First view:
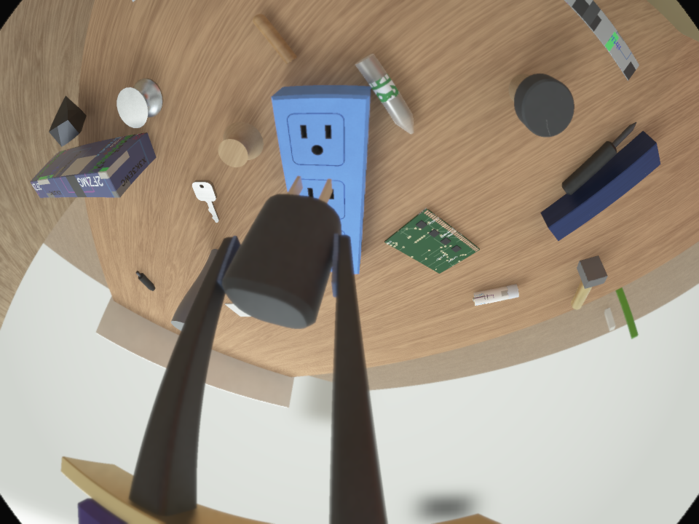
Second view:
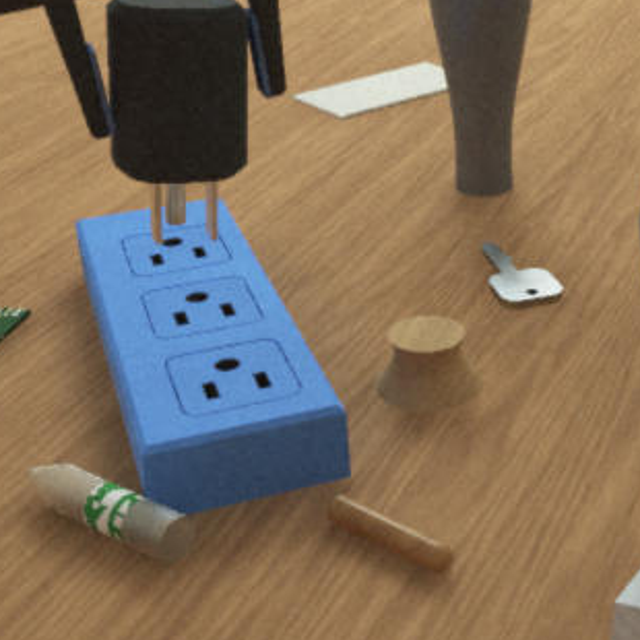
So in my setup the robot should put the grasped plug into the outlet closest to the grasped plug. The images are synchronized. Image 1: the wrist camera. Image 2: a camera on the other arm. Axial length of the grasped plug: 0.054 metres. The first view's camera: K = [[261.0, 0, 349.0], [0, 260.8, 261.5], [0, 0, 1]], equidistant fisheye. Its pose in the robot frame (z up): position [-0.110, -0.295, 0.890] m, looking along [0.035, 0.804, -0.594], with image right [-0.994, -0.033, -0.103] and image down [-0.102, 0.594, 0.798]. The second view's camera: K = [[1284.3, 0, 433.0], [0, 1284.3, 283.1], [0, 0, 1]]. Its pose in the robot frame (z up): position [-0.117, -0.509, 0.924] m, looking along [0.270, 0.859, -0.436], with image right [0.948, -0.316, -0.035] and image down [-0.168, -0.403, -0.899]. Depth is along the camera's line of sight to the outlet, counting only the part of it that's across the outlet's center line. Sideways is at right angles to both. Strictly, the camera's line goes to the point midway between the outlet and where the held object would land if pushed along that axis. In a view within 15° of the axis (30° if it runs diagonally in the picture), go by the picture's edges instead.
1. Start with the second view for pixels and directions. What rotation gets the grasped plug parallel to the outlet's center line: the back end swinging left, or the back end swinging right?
Left
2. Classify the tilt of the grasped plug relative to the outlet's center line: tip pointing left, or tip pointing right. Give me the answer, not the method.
Left
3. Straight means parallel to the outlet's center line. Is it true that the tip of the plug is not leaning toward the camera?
No
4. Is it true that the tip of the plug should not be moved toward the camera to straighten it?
Yes
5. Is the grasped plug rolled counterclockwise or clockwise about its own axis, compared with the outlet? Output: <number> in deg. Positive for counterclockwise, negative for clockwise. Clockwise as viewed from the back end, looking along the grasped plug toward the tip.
1
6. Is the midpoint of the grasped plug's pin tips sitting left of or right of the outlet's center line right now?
Left
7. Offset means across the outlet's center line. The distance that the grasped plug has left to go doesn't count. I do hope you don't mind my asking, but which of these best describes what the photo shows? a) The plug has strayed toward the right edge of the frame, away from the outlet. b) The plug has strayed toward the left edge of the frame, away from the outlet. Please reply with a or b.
b
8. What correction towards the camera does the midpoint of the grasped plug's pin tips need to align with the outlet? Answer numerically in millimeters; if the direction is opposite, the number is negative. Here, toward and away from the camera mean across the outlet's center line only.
3.9
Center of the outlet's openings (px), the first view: [316, 140]
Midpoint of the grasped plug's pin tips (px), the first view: [316, 192]
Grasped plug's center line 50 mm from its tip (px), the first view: [270, 299]
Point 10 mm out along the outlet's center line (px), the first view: [312, 149]
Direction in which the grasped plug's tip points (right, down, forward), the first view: [0.22, -0.81, 0.55]
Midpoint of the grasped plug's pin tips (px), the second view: [180, 231]
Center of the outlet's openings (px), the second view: [232, 375]
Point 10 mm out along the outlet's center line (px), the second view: [227, 339]
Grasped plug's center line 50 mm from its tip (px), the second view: [177, 17]
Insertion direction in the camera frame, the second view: [0.04, 0.90, 0.44]
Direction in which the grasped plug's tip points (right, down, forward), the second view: [-0.06, 0.93, 0.37]
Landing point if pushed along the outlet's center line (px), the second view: [199, 372]
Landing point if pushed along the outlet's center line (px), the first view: [330, 148]
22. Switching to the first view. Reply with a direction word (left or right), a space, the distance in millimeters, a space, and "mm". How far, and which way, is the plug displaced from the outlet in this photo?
right 8.6 mm
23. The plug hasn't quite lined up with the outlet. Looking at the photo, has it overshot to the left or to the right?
It has overshot to the right.
